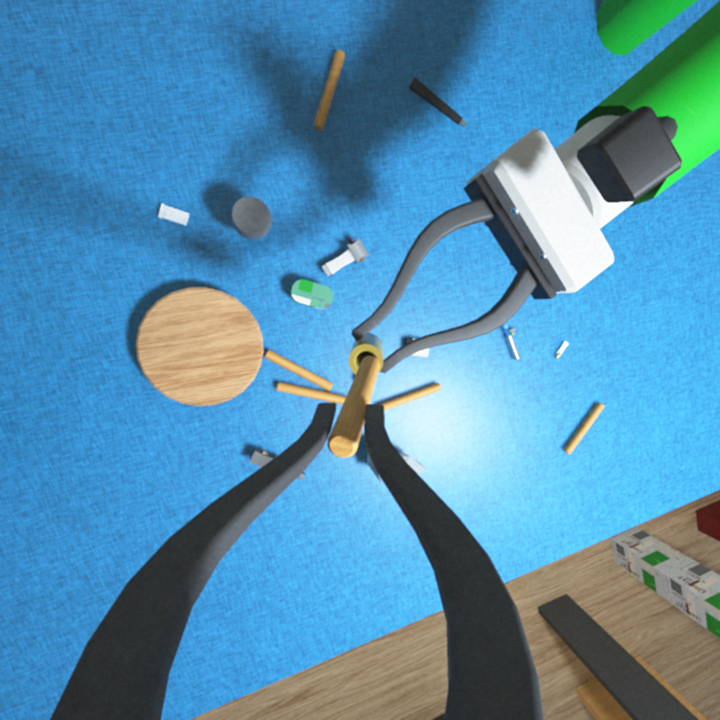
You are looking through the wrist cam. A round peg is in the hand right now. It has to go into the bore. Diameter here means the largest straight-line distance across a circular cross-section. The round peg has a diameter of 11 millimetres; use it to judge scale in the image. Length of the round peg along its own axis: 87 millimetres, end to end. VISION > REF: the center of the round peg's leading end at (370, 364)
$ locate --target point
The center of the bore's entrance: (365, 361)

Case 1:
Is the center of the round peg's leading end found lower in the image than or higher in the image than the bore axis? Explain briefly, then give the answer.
Tip at (370, 364), bore at (365, 361)
Gap along the axis ≈ 16.5 mm
Pushed straight in, it lands at (371, 357)
Its miss has a component of 3.8 px up in the image
Scale that way ≈ 1.56 px/mm
Offset = 3.8 / 1.56 = 2.4 mm
Answer: higher

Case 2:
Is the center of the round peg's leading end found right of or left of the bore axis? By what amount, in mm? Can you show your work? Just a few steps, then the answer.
Tip at (370, 364), bore at (365, 361)
Gap along the axis ≈ 16.5 mm
Pushed straight in, it lands at (371, 357)
Its miss has a component of 5.5 px right
Scale that way ≈ 1.61 px/mm
Offset = 5.5 / 1.61 = 3.4 mm
Answer: 3.4 mm right

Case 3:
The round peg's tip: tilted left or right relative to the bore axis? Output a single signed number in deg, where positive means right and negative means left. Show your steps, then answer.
Tip at (370, 364)
50 mm back along its center line: (357, 401)
If it were straight, that would be at (367, 392)
The difference has a component of 10.5 px left
At about 2.24 px/mm, that's 10.5 / 2.24 = 4.7 mm
Its rear end leans asin(4.7 / 50) = 5° that way, so its tip points right
Answer: +5

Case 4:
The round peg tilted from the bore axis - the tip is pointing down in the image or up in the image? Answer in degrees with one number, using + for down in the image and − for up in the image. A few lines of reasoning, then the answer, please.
Tip at (370, 364)
50 mm back along its center line: (357, 401)
If it were straight, that would be at (367, 392)
The difference has a component of 9.6 px down in the image
At about 2.12 px/mm, that's 9.6 / 2.12 = 4.5 mm
Its rear end leans asin(4.5 / 50) = 5° that way, so its tip points up in the image
Answer: -5
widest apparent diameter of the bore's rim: 20 px
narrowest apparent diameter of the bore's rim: 20 px
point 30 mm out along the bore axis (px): (363, 374)
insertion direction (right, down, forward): [0.05, -0.24, 0.97]
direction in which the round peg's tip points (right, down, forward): [0.15, -0.33, 0.93]
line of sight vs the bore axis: 14°
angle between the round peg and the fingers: 5°
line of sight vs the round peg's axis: 21°
